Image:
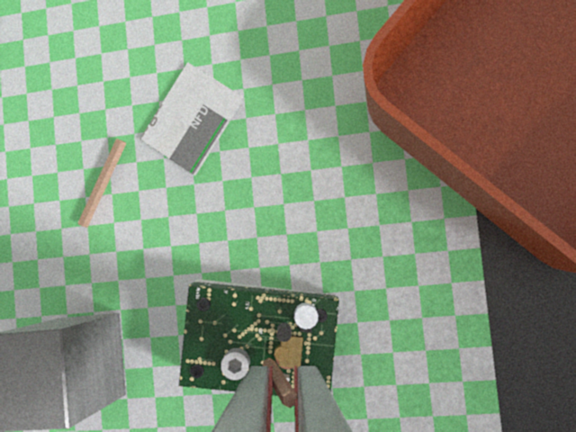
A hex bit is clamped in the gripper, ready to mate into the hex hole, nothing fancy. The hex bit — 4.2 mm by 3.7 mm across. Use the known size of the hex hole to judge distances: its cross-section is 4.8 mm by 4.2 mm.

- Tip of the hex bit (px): (268, 364)
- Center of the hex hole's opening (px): (234, 366)
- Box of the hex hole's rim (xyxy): [227, 358, 242, 373]
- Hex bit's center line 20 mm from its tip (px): (280, 383)
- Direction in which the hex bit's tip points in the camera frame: [-0.19, 0.02, 0.98]
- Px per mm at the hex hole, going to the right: 3.3
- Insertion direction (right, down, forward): [0.00, 0.03, 1.00]
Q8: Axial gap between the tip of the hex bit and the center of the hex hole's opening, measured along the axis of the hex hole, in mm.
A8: Can't tell exactly when looking along the axis: about 0 to 4 mm. A side view would help.
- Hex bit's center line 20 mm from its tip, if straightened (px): (265, 383)
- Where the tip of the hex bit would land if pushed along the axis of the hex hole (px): (268, 364)
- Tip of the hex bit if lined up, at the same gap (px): (234, 366)
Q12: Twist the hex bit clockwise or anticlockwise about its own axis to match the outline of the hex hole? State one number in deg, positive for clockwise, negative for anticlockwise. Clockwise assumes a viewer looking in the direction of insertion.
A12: 5
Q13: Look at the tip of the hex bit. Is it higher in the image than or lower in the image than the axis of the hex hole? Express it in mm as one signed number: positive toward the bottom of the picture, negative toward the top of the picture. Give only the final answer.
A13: -0.5
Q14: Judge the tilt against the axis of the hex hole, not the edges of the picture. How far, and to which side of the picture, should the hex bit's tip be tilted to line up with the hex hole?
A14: 11° to the right
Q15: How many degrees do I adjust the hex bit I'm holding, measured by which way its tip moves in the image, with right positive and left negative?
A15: 11°
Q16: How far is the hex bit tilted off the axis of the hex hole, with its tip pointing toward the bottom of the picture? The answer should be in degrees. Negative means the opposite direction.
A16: -1
